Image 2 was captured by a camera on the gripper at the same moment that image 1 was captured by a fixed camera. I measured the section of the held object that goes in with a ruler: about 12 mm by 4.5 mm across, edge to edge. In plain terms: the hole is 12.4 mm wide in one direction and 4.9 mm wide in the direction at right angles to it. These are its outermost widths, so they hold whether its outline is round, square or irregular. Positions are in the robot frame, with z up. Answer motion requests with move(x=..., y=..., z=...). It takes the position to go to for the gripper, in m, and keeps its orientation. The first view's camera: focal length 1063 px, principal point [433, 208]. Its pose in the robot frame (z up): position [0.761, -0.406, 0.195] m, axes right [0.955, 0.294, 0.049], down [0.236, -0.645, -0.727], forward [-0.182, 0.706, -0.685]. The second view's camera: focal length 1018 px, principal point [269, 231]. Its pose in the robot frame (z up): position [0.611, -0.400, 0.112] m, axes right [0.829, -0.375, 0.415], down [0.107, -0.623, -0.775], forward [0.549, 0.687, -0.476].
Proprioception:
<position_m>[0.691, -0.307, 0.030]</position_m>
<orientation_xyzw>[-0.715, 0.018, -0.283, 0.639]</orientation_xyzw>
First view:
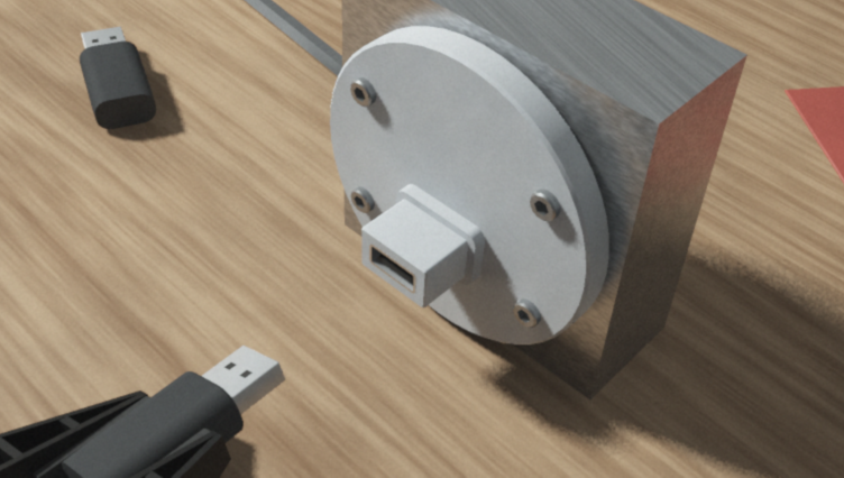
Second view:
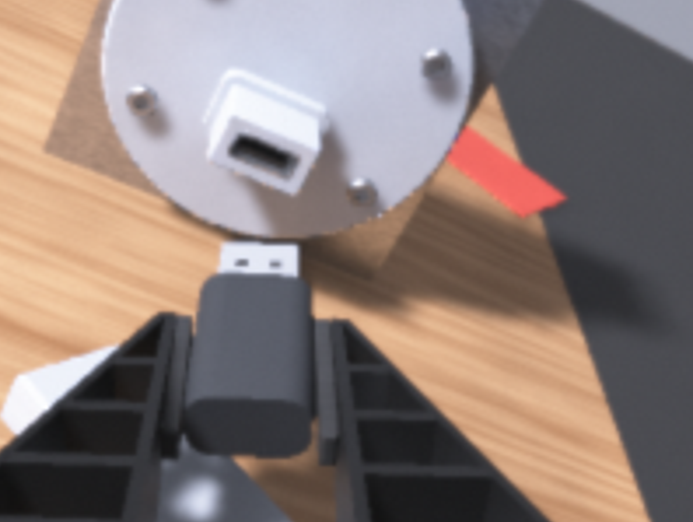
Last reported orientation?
[-0.715, 0.018, -0.283, 0.639]
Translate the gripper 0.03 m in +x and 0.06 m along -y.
move(x=0.721, y=-0.367, z=0.030)
